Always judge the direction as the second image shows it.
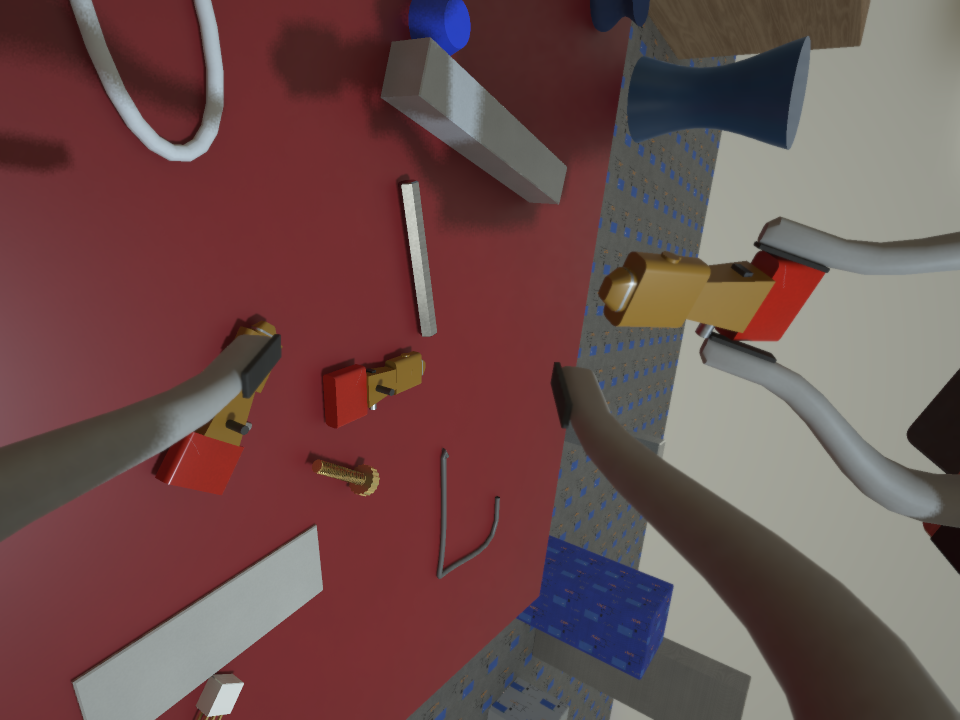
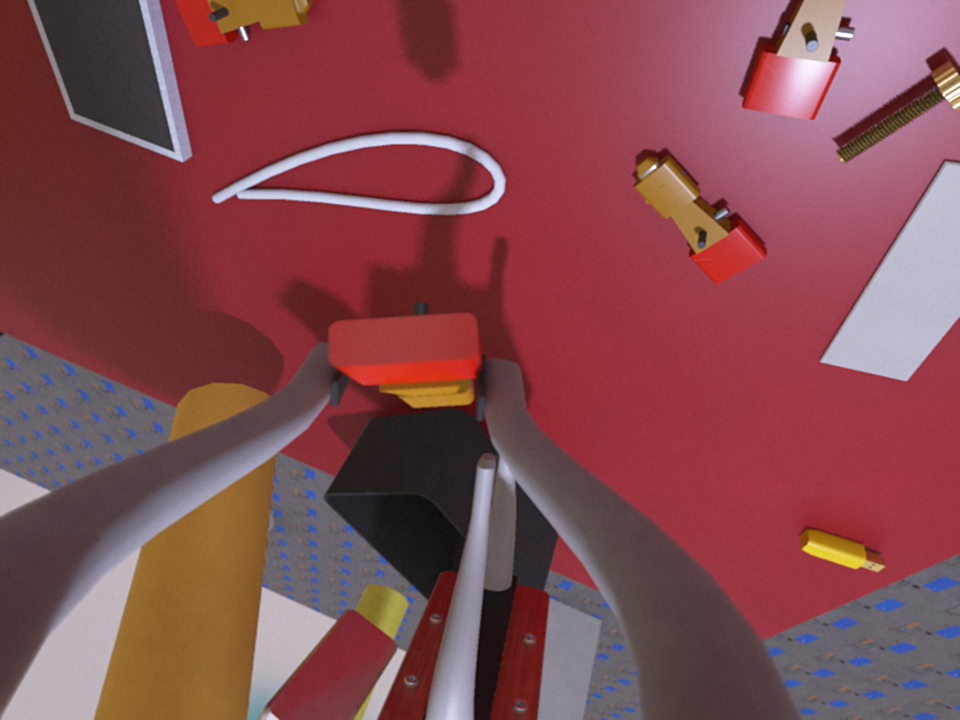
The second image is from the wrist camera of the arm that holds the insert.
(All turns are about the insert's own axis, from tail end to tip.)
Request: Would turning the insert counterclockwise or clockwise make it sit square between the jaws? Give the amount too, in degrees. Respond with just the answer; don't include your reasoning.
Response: clockwise, 8°

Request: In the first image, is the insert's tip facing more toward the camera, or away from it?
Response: toward

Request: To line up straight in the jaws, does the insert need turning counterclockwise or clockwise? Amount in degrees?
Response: clockwise, 8°
